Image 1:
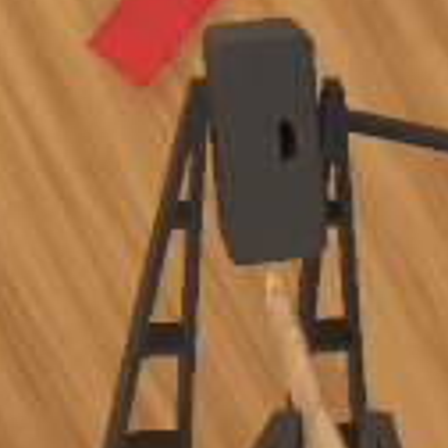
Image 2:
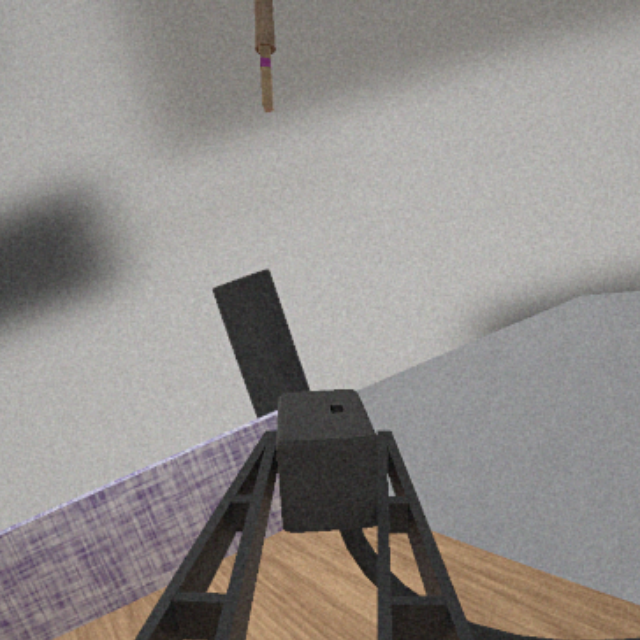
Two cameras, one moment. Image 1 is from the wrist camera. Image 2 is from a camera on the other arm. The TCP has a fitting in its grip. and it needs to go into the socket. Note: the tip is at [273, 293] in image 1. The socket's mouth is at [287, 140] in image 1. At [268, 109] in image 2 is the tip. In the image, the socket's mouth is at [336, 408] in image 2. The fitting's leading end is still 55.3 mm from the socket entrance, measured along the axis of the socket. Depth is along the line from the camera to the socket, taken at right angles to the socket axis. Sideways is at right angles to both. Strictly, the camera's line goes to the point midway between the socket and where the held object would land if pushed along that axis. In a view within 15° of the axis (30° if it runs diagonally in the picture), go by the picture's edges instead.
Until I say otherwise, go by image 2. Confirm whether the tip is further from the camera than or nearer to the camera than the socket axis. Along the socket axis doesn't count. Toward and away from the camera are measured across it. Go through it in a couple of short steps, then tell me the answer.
Image 2: tip at [268, 109], socket at [336, 408]
Image 1: tip at [273, 293], socket at [287, 140]
Let g be the gap along the axis, d the offset away from image 2's camera, and s the offset to the right in image 2
s ≈ -10.1 mm
In image 2 it looks 52.3 mm out along the axis: 0.97 g + 0.24 d + 0.01 s = 52.3
In image 1 it looks 15.2 mm out along the axis: 0.27 g - 0.85 d + 0.44 s = 15.2
Solving: g = 55.4 mm, d = -5.5 mm
So: nearer
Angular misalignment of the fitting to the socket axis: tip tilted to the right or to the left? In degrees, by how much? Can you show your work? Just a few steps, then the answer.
Tip at [268, 109]
10 mm back along its center line: [265, 55]
If it were straight, that would be at [267, 55]
The difference has a component of 1.5 px to the left
At about 5.76 px/mm, that's 1.5 / 5.76 = 0.3 mm
Its tail end leans asin(0.3 / 10) = 2° that way, so its tip points to the right
So: right, 2°
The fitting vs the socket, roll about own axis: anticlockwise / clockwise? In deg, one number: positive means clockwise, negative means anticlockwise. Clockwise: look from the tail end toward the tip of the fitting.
3
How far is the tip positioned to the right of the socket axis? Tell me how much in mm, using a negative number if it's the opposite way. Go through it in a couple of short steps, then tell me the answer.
Tip at [268, 109], socket at [336, 408]
Gap along the axis ≈ 55.3 mm
Pushed straight in, it lands at [282, 419]
Its miss has a component of 54.6 px to the left
Scale that way ≈ 5.41 px/mm
Offset = 54.6 / 5.41 = 10.1 mm
So: -10.1
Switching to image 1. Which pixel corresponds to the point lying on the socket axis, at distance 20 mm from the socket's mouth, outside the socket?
[306, 171]
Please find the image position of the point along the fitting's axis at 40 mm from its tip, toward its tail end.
[316, 422]
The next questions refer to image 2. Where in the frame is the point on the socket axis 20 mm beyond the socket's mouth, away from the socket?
[332, 303]
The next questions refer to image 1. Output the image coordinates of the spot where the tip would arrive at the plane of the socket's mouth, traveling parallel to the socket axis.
[227, 180]
